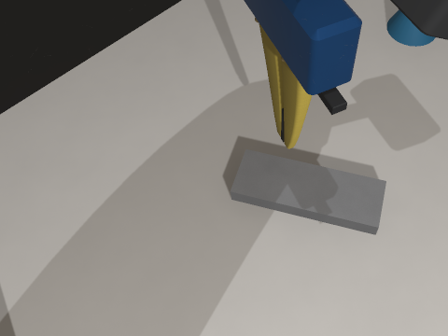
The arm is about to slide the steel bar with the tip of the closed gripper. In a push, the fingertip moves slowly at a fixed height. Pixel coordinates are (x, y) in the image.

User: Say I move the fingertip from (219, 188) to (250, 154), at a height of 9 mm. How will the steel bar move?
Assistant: It slides, and turns clockwise by about 15° (seen from above).
